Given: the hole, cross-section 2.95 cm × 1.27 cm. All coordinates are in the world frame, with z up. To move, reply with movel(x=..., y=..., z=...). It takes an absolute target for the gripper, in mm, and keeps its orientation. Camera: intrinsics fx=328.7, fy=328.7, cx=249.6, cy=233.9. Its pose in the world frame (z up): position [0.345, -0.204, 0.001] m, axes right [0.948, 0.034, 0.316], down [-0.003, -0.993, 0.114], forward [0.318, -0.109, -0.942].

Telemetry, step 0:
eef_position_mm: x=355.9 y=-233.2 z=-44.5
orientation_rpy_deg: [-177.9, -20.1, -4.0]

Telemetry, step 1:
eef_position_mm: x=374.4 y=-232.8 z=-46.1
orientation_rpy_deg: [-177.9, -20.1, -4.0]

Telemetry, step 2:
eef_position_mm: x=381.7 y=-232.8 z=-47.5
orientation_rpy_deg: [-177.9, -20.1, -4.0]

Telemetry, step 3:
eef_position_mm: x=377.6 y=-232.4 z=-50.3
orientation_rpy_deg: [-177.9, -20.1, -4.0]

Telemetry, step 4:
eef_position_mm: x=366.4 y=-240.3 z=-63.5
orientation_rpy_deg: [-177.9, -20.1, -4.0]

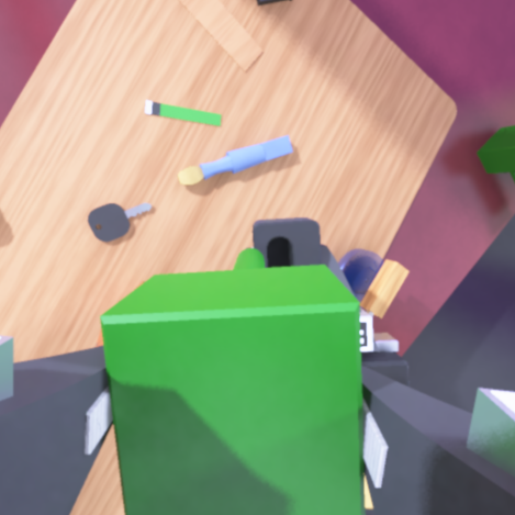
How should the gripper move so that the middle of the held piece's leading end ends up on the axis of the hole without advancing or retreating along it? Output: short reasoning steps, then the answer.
Now at x=366.4 y=-240.3 z=-63.5
Move by x=13.1 y=3.4 z=4.6
x: 366.4 + 13.1 = 379.5
y: -240.3 + 3.4 = -236.9
z: -63.5 + 4.6 = -58.9
Answer: movel(x=379.5, y=-236.9, z=-58.9)
